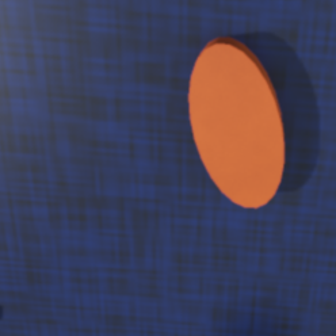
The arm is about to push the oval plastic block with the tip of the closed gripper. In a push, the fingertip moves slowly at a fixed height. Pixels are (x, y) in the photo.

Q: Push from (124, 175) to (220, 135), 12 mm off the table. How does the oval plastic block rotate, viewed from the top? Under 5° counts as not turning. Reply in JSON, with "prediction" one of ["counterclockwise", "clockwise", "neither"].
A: {"prediction": "neither"}
